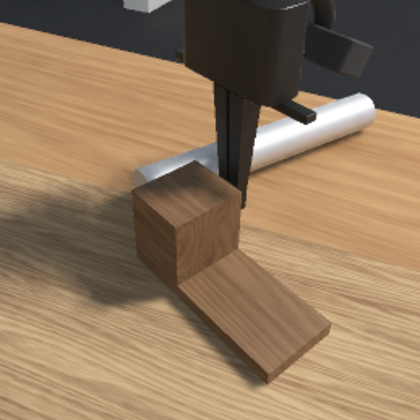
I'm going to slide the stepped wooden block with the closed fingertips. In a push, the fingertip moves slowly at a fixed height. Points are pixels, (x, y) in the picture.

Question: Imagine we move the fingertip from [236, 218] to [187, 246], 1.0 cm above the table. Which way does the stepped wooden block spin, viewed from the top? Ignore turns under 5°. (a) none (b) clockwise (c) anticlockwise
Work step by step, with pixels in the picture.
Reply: In the picture, it goes mostly left.
The center of mass is at [200, 243]. Projected to the push's height, it's at [200, 258].
The push's line passes above the center of mass.
Pushing left, above the center of mass, turns it counterclockwise.
Answer: c
